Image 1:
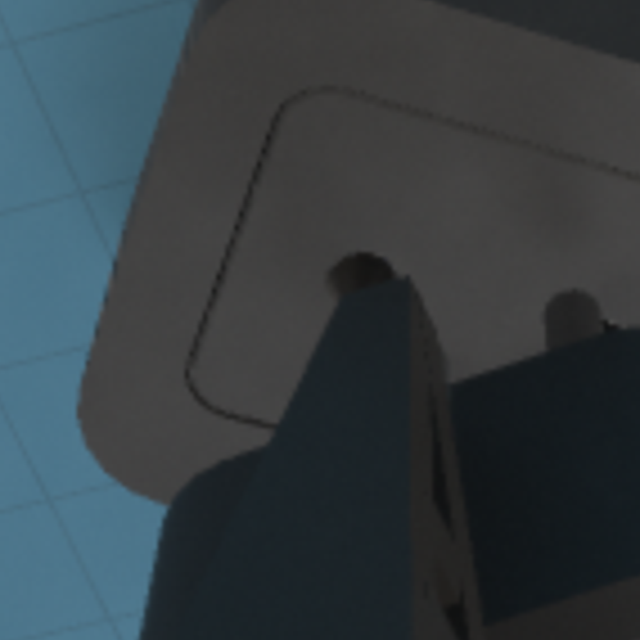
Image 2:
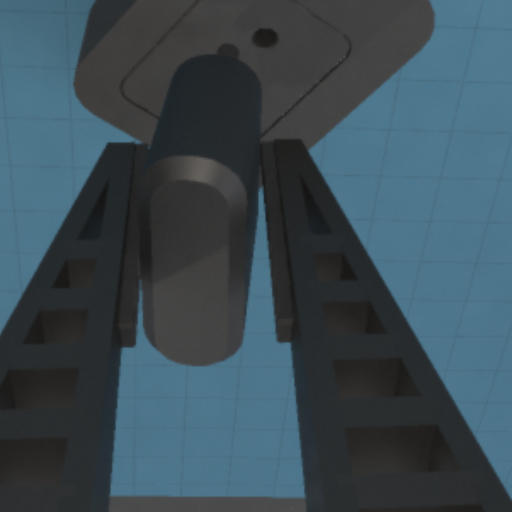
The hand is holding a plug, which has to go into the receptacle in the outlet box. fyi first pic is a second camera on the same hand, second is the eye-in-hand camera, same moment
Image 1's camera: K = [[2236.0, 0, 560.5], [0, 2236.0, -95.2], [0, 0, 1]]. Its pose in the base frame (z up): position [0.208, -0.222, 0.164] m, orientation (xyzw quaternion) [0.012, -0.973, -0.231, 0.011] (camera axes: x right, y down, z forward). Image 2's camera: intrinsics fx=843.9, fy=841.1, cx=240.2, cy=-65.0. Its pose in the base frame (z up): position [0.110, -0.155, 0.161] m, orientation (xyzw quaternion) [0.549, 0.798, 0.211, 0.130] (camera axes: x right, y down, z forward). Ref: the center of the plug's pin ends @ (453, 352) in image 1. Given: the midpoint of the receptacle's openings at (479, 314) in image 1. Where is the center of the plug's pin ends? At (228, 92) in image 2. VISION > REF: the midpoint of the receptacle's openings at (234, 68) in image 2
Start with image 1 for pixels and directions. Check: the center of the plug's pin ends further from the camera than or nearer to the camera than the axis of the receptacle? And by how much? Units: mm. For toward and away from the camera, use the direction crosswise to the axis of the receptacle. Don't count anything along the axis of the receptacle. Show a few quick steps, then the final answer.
Image 1: leading end at (453, 352), receptacle at (479, 314)
Image 2: leading end at (228, 92), receptacle at (234, 68)
Let g be the gap along the axis, d the offset away from image 1's camera, and s the offset to the right in image 1
s ≈ -1.9 mm
In image 1 it looks 2.8 mm out along the axis: 0.6 g + 0.8 d + 0.01 s = 2.8
In image 2 it looks -1.4 mm across the axis (right is positive): 0.92 d + 0.4 s = -1.4
Solving: g = 5.6 mm, d = -0.7 mm
=> nearer, 0.7 mm

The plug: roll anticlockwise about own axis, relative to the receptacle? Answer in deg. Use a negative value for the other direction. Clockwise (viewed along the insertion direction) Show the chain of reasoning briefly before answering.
Across its leading end, its midline runs from (308, 400) to (598, 303)
Matched to the receptacle, that would run from (305, 310) to (597, 393)
So it's rolled about 39° anticlockwise
=> +39

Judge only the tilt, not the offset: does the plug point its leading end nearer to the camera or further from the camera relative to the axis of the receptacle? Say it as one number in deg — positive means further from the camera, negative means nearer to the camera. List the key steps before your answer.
Leading end at (453, 352)
10 mm back along its center line: (454, 422)
If it were straight, that would be at (449, 440)
The difference has a component of 16.5 px nearer to the camera
At about 11.05 px/mm, that's 16.5 / 11.05 = 1.5 mm
Its rear end leans asin(1.5 / 10) = 9° that way, so its leading end points further from the camera
=> +9

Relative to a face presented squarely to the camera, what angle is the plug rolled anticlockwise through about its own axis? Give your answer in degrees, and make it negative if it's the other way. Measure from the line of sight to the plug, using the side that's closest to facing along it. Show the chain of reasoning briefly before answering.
Across its leading end, its midline runs from (308, 400) to (598, 303)
Square to the camera, that would run from (298, 356) to (606, 348)
So it's rolled about 19° anticlockwise
=> +19

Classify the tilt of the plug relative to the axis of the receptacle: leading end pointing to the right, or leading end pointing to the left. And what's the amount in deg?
left, 2 degrees

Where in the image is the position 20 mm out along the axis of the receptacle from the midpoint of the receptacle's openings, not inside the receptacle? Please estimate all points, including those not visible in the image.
(474, 490)

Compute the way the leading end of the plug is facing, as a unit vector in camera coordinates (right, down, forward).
[-0.05, -0.31, 0.95]

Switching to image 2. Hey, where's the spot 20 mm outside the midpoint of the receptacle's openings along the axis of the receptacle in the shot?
(236, 136)

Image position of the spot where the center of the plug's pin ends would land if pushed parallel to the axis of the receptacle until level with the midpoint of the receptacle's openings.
(227, 75)

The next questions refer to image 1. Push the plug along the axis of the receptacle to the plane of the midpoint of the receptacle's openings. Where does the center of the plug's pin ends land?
(455, 306)

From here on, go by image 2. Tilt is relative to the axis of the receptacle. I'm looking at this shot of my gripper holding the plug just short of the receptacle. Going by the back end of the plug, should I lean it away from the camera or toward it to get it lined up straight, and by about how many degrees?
Away from the camera, 5°

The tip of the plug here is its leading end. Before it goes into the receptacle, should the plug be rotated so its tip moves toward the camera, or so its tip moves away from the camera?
It should be rotated so its tip moves toward the camera.
